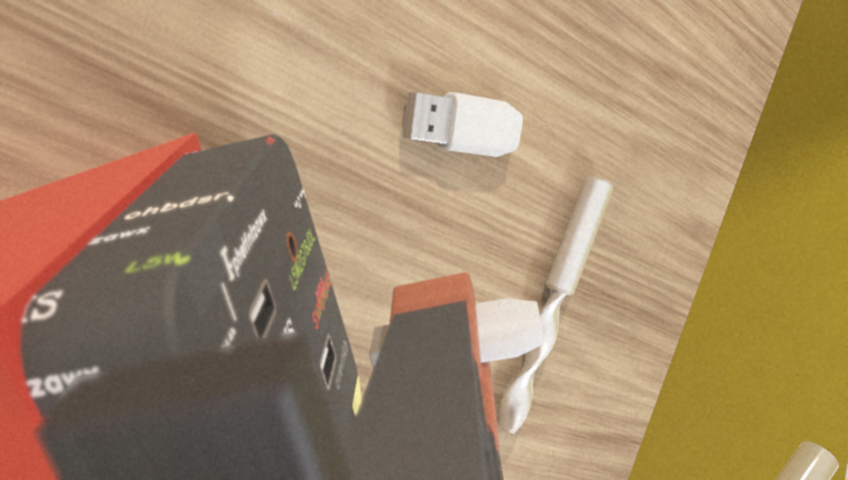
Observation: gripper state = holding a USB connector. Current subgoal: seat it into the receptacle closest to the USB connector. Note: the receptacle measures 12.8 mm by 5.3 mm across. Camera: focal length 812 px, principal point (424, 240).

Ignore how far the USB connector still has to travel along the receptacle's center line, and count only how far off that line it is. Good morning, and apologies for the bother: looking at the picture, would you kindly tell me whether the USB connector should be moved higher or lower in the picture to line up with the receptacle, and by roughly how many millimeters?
Lower, by 1 mm
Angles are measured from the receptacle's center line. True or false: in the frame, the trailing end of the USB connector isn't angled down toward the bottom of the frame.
False
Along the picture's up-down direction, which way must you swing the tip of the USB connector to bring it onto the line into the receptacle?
Downward
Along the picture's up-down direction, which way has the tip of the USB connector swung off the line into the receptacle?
Upward
